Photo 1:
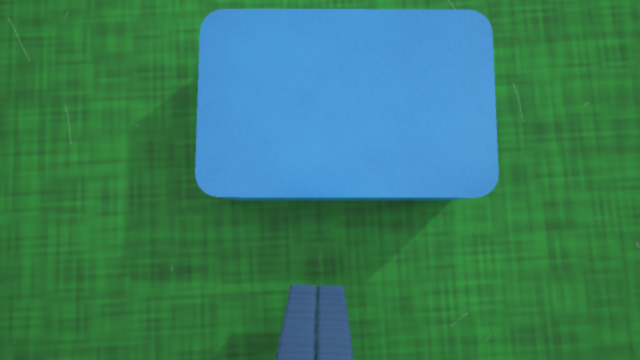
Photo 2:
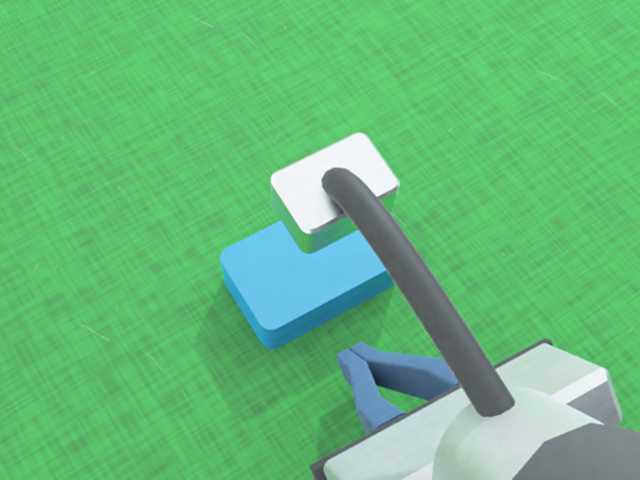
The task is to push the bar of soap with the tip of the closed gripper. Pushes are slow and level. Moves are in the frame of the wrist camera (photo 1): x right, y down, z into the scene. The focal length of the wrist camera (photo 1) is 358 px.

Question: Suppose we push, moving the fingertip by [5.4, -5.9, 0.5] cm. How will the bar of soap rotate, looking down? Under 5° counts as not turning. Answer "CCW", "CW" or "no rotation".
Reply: CCW

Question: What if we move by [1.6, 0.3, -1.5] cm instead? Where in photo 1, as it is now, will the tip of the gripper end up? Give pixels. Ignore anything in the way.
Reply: [374, 329]
